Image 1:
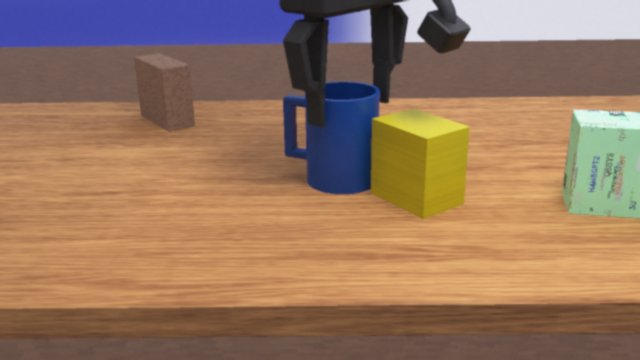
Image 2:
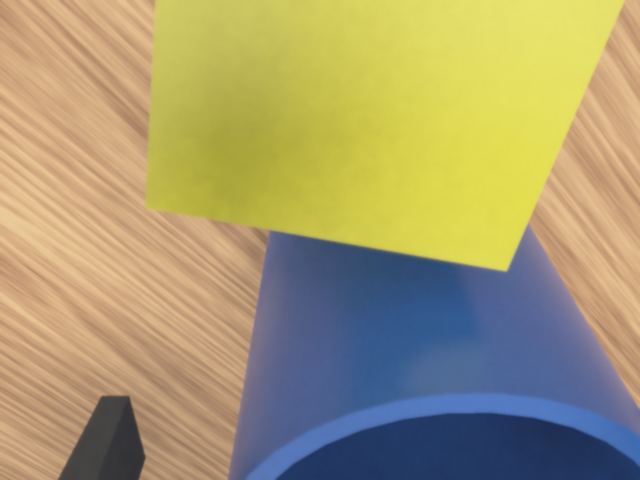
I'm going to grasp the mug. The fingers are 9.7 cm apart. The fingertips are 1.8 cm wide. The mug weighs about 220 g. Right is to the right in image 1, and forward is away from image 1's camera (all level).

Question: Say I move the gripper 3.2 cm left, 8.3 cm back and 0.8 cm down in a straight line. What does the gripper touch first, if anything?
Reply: The mug
